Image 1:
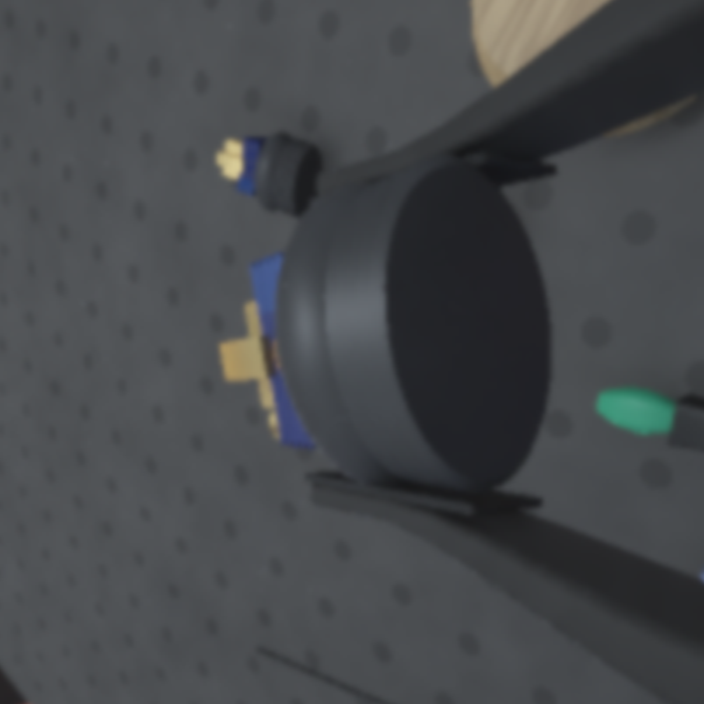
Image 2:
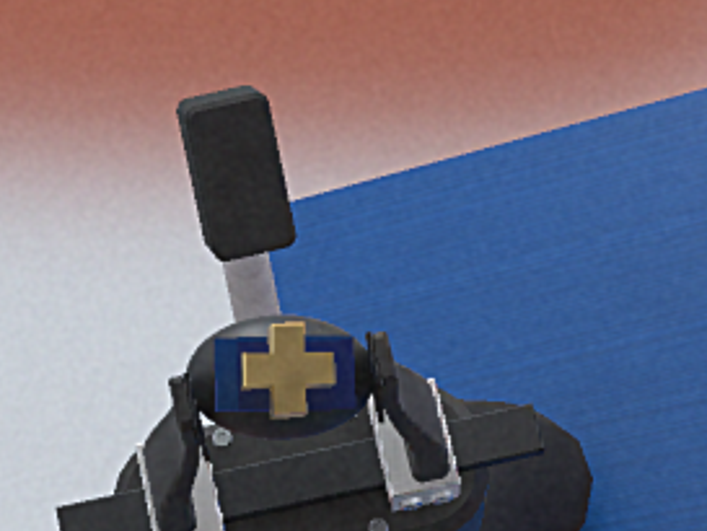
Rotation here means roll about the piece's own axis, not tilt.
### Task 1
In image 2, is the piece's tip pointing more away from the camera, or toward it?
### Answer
Toward
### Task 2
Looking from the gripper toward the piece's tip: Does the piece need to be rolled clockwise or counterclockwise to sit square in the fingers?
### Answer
Clockwise
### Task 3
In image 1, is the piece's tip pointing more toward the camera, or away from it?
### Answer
Away
